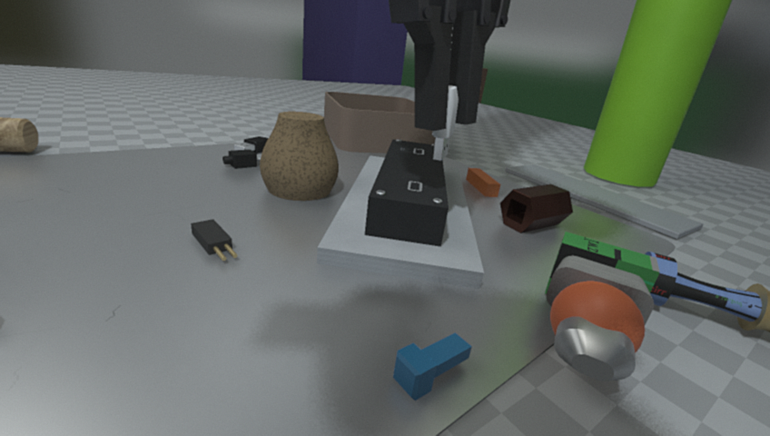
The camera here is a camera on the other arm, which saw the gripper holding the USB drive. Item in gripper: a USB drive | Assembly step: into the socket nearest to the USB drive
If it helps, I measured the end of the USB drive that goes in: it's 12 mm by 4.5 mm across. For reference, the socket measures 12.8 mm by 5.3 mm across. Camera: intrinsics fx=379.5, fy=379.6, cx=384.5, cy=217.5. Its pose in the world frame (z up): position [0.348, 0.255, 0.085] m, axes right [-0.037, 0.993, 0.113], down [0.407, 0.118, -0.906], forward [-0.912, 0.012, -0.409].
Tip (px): (440, 156)
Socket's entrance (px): (415, 186)
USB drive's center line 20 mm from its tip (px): (444, 119)
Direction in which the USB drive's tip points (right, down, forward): [-0.05, 0.88, 0.48]
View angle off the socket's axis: 71°
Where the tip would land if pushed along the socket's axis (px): (434, 189)

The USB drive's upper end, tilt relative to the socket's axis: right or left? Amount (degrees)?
3° left

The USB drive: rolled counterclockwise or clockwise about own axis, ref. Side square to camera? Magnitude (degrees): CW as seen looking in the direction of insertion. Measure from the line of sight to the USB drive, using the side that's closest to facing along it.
14° clockwise

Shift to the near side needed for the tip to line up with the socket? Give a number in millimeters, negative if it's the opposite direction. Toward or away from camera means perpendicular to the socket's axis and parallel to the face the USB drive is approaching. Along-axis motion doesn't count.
-0.5

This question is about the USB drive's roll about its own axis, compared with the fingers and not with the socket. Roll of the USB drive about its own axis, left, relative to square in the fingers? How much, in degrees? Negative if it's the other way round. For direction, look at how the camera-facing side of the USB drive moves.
-25

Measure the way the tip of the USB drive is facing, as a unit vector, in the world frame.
[-0.08, 0.06, -1.00]

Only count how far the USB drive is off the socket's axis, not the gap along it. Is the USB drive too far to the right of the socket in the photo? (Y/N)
Y

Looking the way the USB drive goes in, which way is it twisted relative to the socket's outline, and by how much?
Clockwise, 17°

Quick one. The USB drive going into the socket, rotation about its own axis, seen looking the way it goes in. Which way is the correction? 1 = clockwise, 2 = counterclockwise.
2

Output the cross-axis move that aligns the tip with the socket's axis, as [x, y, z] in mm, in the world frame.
[-1.7, -10.7, 0.0]

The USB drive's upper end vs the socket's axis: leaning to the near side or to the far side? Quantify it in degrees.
5° to the near side

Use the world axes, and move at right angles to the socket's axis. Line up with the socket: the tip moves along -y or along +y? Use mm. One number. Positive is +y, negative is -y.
-10.7
